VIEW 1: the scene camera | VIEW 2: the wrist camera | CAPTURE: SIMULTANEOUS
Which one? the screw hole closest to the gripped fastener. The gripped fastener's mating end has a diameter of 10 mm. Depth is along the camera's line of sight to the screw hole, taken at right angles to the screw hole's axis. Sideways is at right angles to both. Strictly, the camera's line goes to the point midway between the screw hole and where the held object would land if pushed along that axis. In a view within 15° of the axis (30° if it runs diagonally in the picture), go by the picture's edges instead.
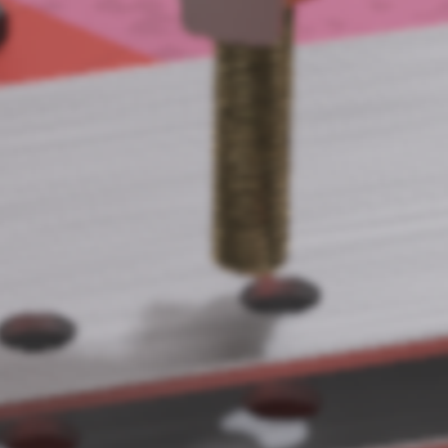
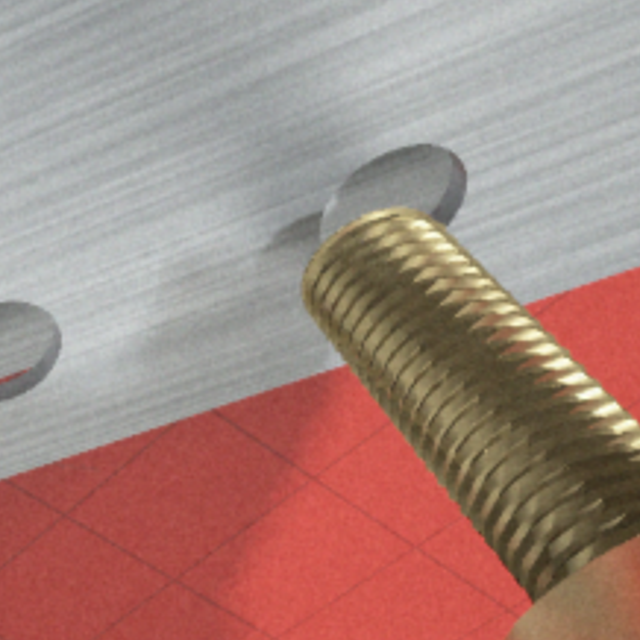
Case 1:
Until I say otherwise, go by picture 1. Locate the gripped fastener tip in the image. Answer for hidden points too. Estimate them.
(249, 258)

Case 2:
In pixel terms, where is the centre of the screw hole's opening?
(280, 295)

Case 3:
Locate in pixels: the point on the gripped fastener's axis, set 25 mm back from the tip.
(253, 73)

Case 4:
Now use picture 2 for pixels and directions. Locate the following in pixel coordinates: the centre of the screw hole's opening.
(392, 208)

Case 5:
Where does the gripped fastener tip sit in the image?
(367, 265)

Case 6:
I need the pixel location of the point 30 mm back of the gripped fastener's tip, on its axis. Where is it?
(596, 526)

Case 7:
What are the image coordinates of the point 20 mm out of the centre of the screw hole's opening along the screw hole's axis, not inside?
(520, 352)

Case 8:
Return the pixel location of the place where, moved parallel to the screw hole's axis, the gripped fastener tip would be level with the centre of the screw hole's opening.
(338, 228)

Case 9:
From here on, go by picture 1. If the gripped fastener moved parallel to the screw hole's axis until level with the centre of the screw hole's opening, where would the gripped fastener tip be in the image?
(250, 300)

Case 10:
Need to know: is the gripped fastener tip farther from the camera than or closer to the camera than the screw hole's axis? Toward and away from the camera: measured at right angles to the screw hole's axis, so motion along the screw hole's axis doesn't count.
Closer

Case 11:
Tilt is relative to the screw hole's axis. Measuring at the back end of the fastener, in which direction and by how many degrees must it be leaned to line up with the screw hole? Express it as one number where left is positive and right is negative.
+2°

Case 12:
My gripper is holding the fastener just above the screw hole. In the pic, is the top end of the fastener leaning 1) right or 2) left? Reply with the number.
1

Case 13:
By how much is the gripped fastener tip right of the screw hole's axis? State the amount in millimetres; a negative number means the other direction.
-3.7

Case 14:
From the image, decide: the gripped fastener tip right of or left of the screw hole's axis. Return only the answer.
Left
